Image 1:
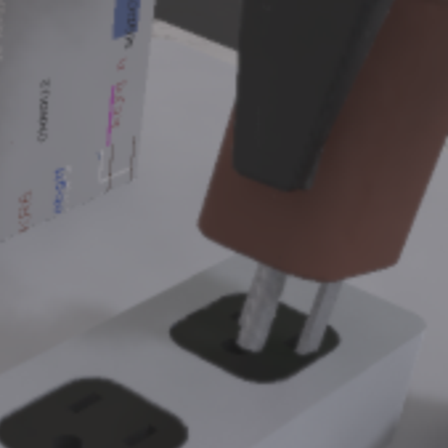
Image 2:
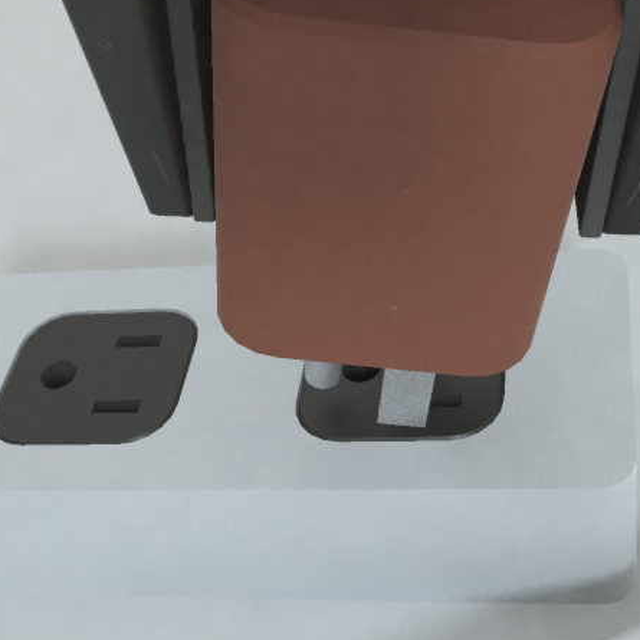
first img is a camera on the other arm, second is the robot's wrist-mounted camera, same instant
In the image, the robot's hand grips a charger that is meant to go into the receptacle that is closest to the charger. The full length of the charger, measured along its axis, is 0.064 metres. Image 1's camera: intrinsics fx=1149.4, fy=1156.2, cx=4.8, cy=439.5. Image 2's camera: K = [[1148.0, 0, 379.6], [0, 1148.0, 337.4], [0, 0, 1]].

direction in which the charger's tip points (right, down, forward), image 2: [-0.09, 0.66, 0.74]
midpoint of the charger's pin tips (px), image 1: (264, 342)
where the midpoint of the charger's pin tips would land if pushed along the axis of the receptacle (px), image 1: (261, 353)
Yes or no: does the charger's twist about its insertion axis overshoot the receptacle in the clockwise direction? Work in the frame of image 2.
No
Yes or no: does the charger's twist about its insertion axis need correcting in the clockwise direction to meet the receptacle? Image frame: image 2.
Yes
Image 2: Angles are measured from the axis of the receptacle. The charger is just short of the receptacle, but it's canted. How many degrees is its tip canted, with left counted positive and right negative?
+14°
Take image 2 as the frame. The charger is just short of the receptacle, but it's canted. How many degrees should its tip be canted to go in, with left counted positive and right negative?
-14°
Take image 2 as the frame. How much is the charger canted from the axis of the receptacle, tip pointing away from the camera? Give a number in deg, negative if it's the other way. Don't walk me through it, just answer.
5
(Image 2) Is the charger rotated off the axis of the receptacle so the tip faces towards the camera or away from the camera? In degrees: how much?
away, 5°
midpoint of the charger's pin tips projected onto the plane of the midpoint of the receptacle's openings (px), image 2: (368, 393)
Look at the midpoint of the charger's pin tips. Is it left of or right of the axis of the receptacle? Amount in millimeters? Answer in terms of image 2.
left, 5.5 mm
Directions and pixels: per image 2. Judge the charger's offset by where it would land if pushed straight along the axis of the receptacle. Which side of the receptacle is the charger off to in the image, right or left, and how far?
Left, 5.5 mm
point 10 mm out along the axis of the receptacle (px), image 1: (263, 289)
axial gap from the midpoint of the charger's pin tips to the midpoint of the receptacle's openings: 2.5 mm
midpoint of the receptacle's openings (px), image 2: (402, 366)
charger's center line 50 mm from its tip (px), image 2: (405, 75)
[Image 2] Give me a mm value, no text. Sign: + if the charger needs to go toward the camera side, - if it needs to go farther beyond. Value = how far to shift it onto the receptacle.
-3.4
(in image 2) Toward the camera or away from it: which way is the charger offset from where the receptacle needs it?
Toward
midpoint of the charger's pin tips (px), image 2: (365, 381)
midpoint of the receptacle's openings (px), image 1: (254, 335)
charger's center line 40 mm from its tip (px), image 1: (338, 129)
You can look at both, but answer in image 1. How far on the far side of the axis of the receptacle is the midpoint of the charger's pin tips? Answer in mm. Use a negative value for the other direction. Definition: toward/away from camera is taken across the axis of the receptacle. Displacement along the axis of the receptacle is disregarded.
-6.2
